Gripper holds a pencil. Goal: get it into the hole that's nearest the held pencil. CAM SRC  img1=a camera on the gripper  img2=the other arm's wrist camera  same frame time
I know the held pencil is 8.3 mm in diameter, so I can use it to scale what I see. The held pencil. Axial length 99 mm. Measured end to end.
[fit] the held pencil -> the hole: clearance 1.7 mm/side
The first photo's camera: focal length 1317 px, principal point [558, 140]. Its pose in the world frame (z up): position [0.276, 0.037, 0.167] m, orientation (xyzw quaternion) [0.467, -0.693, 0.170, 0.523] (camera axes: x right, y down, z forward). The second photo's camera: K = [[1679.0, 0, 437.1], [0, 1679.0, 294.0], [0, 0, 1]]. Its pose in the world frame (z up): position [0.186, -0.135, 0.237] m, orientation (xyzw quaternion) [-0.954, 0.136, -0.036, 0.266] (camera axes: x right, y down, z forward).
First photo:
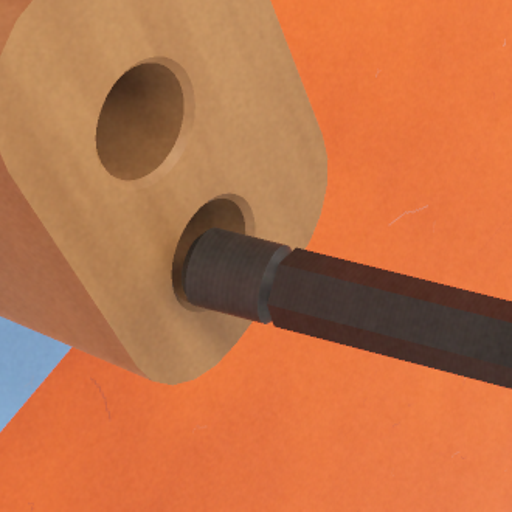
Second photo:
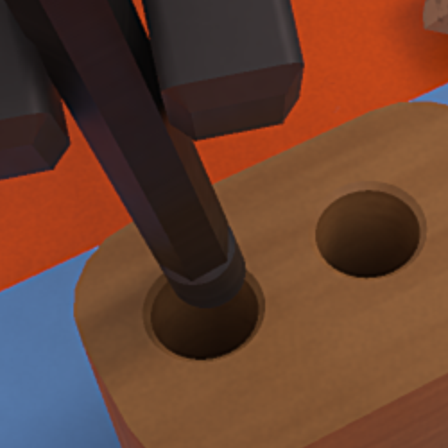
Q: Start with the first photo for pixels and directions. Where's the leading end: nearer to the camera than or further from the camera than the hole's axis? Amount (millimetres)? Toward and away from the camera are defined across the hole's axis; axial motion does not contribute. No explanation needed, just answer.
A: nearer, 3.4 mm
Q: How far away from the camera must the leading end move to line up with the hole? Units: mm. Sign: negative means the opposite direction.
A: 3.4
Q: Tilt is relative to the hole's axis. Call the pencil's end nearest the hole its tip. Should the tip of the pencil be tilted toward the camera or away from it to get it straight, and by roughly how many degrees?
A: Away from the camera, 12°
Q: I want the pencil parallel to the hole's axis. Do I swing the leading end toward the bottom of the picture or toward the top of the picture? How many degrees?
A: up, 6°
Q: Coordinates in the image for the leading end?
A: [196, 264]
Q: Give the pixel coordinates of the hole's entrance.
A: [215, 252]
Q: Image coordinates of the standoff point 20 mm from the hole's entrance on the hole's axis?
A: [371, 310]
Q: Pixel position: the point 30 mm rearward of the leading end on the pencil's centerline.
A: [472, 334]
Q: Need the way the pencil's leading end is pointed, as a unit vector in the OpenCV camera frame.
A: [-0.96, -0.22, 0.18]
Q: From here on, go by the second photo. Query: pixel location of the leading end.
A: [209, 274]
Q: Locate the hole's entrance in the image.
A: [203, 309]
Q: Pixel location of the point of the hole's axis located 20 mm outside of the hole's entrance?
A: [178, 203]
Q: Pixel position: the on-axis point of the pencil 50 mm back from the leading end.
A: [106, 71]
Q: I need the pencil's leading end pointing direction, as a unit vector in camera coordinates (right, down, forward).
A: [0.03, 0.31, 0.95]
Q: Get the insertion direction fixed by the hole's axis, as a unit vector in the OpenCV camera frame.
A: [0.00, 0.52, 0.86]
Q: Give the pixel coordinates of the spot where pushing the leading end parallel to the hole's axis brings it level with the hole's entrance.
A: [210, 278]
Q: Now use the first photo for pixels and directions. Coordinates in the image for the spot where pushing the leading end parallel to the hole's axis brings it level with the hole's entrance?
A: [190, 261]
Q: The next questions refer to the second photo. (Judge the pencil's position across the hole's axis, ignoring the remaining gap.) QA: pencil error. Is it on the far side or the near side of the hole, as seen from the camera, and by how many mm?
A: Far side, 3.6 mm
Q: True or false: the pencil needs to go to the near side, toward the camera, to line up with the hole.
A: True
